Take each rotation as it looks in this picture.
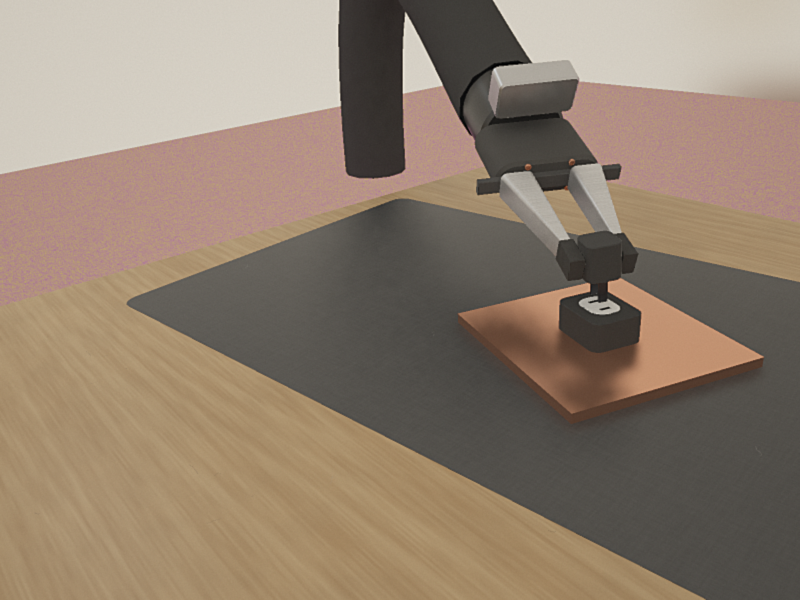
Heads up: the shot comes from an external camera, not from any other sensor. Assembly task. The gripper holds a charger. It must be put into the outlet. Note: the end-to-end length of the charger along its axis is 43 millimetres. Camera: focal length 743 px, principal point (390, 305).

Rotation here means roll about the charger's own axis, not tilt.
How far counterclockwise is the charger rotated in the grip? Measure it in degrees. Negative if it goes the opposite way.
0
